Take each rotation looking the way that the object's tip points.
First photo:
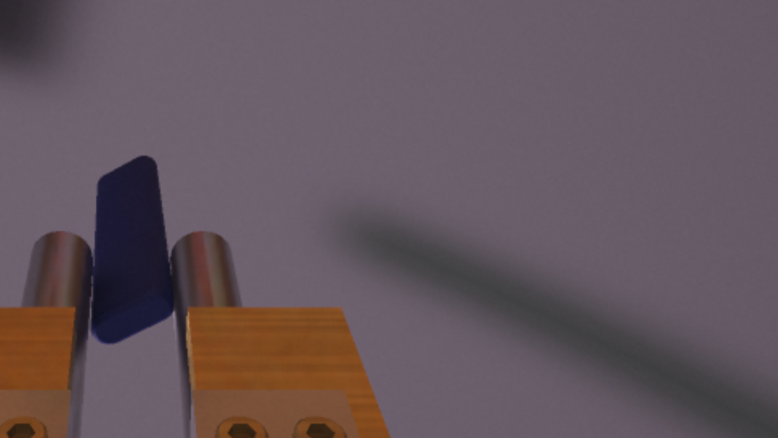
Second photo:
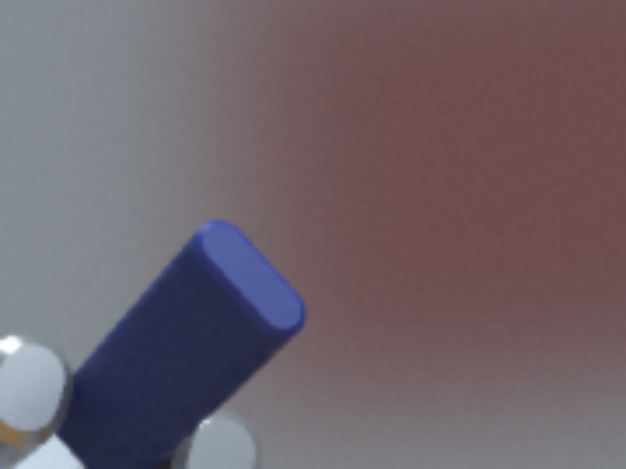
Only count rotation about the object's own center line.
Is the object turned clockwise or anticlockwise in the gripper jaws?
anticlockwise
